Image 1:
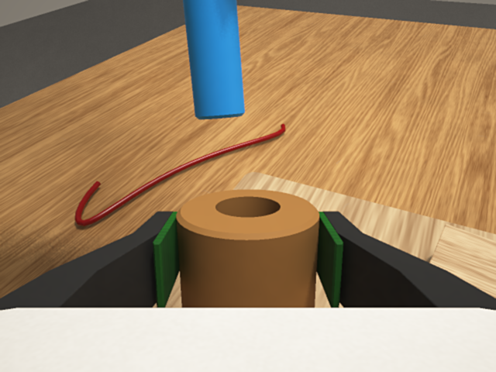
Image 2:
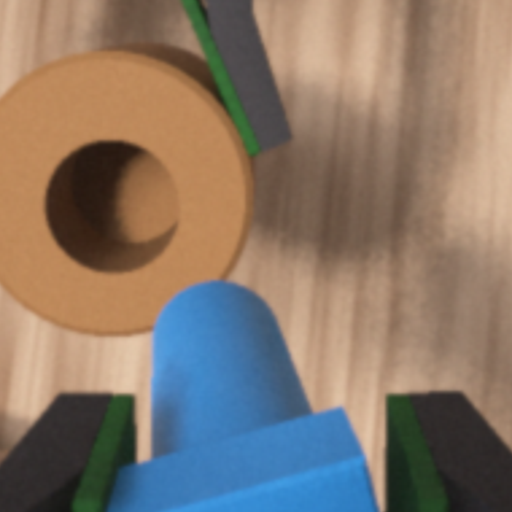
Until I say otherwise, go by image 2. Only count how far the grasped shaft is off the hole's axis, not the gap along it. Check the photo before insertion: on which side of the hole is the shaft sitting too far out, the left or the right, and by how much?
The right, 17.2 mm

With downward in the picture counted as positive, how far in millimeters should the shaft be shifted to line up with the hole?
-15.0 mm

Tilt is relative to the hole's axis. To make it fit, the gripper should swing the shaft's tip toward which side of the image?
Right
